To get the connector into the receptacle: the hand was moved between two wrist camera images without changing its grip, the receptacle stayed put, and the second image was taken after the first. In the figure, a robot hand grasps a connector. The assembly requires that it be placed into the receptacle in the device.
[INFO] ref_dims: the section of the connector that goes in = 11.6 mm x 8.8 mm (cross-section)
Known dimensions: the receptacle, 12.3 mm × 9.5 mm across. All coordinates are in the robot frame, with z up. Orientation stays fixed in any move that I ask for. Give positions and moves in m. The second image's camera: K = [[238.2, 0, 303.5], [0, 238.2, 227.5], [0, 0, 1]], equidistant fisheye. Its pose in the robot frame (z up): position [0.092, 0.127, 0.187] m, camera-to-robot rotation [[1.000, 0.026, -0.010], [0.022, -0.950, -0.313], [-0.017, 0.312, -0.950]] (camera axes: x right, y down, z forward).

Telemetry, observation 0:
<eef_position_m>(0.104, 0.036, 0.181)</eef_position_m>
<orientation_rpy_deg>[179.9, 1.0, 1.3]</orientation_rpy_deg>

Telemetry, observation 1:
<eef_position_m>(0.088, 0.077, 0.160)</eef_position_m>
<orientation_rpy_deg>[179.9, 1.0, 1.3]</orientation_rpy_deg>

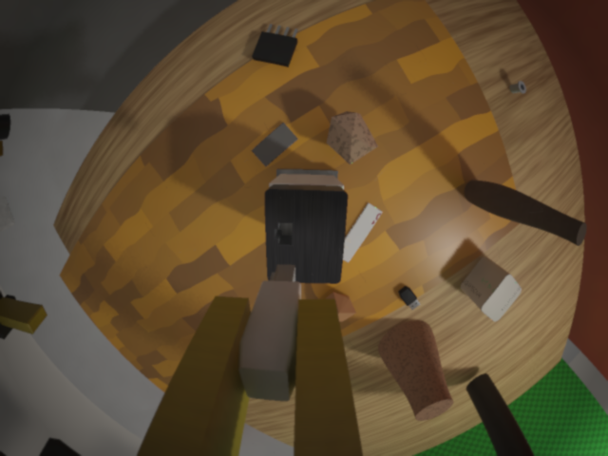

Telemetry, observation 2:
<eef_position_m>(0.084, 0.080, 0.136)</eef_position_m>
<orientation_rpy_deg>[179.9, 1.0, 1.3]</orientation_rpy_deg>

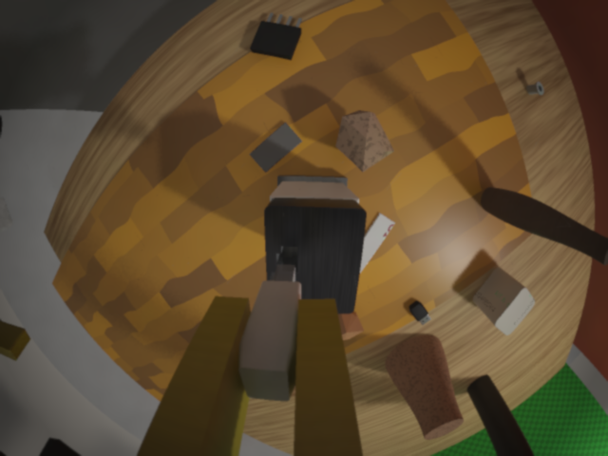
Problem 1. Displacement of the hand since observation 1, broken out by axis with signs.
(-0.004, 0.003, -0.024)

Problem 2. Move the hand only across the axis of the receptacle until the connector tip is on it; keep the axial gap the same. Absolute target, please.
(0.084, 0.080, 0.136)
